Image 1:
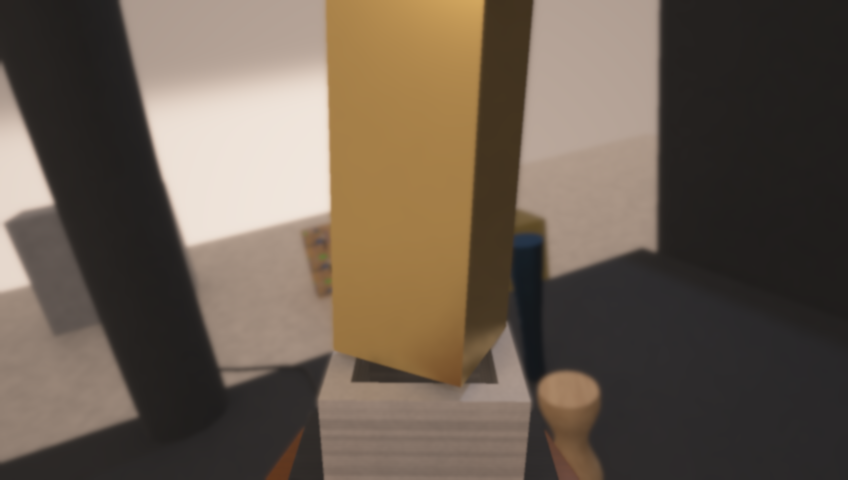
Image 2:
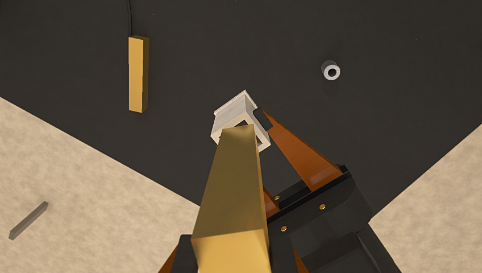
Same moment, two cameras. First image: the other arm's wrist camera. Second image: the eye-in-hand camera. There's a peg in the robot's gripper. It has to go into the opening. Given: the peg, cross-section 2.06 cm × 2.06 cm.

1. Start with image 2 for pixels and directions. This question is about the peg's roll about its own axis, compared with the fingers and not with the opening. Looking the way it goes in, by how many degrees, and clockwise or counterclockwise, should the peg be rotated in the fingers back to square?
It should be rotated 11.8° clockwise back to square.
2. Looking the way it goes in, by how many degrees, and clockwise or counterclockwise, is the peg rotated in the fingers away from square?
It's rotated 11.8° counterclockwise away from square.
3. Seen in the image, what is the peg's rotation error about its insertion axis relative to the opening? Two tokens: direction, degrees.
clockwise 25.5
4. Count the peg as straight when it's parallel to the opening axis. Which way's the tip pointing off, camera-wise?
Away from the camera.
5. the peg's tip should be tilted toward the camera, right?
yes
